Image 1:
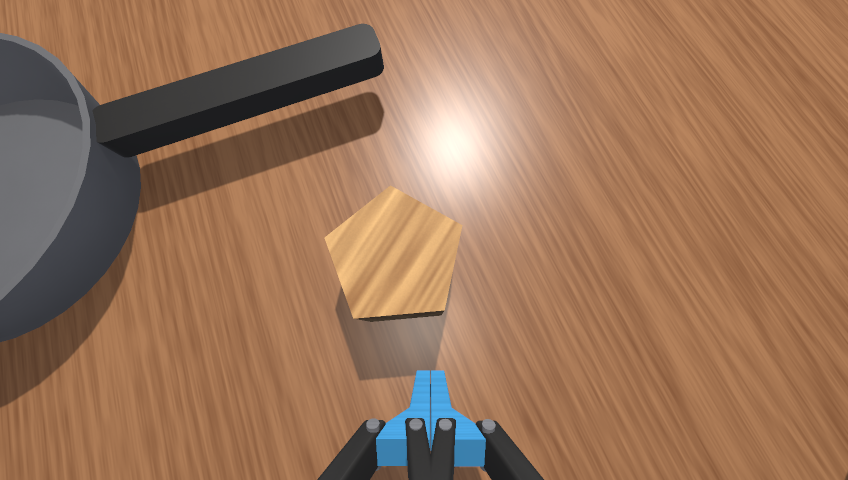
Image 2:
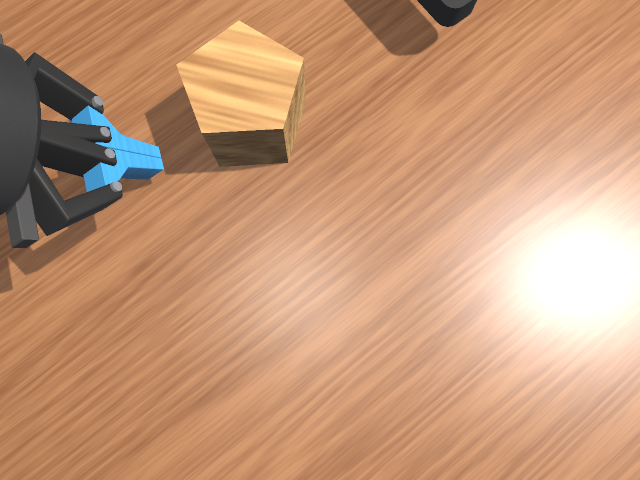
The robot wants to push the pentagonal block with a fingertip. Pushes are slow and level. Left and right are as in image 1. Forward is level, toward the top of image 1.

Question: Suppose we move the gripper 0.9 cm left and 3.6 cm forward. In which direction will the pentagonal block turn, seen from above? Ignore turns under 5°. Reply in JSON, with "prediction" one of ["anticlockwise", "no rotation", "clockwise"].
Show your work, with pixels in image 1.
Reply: The push goes from [430, 382] to [411, 299].
In image 1, it goes mostly up.
The center of mass is at [399, 263].
The push's line passes through the center of mass.
Pushing up, through the center of mass, slides it with almost no turn.
Answer: {"prediction": "no rotation"}

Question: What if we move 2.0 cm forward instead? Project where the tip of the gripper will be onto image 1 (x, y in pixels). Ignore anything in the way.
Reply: [430, 335]
